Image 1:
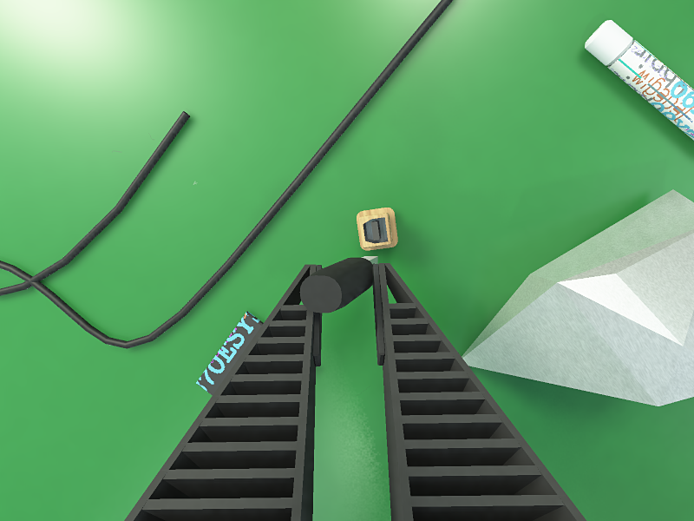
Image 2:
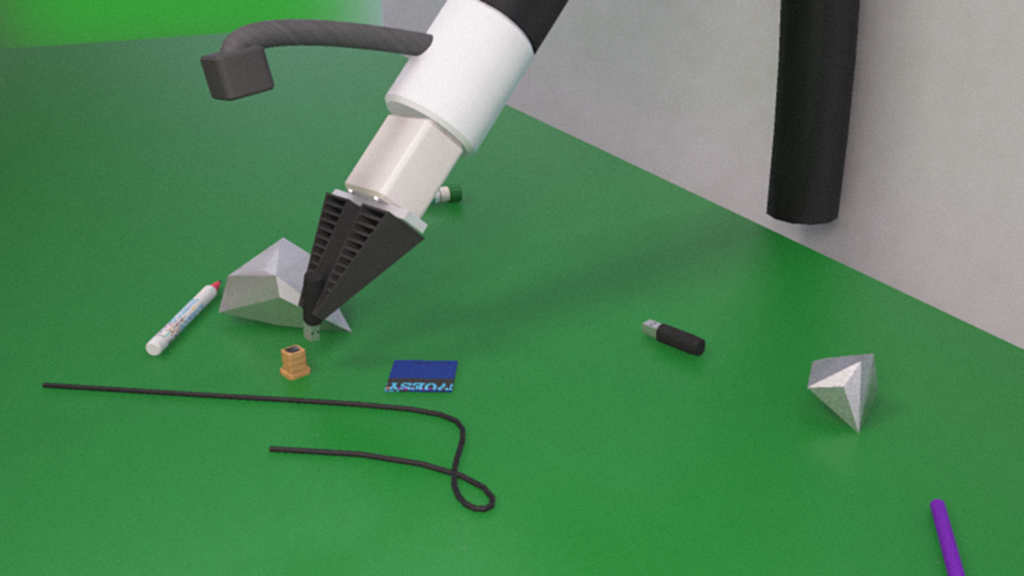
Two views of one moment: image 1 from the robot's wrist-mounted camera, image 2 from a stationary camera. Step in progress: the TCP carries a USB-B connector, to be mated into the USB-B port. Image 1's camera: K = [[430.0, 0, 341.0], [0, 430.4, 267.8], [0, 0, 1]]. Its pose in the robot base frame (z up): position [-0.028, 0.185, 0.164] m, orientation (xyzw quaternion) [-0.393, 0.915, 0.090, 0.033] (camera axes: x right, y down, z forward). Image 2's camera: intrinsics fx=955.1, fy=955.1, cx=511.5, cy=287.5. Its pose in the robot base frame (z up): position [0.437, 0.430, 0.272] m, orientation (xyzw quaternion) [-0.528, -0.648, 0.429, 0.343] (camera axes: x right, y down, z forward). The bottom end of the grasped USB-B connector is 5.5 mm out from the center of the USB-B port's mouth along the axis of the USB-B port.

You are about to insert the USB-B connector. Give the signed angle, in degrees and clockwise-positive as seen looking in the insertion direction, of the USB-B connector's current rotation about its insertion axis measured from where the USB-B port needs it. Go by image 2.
+7°
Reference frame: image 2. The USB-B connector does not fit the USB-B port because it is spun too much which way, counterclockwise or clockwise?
clockwise
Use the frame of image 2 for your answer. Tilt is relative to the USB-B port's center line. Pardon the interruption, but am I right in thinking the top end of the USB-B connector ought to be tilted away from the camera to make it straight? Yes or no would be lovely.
Yes
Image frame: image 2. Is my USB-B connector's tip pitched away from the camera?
Yes.
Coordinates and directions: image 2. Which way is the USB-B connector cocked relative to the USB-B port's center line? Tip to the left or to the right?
left
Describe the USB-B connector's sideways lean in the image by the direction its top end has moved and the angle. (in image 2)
Right, 5°
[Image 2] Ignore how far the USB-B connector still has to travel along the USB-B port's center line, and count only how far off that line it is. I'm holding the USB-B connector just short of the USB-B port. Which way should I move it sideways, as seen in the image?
Left.
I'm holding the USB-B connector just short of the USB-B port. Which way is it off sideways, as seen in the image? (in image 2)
Right.
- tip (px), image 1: (367, 267)
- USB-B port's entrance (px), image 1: (375, 231)
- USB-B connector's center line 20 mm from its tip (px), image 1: (349, 278)
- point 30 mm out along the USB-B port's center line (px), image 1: (369, 236)
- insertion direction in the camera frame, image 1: [0.13, -0.14, 0.98]
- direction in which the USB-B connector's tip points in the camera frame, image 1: [0.32, -0.15, 0.93]
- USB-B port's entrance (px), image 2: (293, 349)
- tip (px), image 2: (312, 337)
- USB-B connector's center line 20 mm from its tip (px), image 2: (312, 309)
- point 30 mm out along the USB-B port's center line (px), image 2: (287, 303)
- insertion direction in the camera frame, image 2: [0.01, 0.92, 0.40]
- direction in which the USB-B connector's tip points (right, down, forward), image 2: [-0.11, 0.84, 0.53]
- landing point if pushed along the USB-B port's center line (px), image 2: (313, 345)
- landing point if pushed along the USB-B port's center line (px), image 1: (368, 265)
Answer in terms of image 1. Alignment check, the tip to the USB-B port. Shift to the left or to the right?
right
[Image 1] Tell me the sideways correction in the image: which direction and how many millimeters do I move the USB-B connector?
Right, 2.1 mm
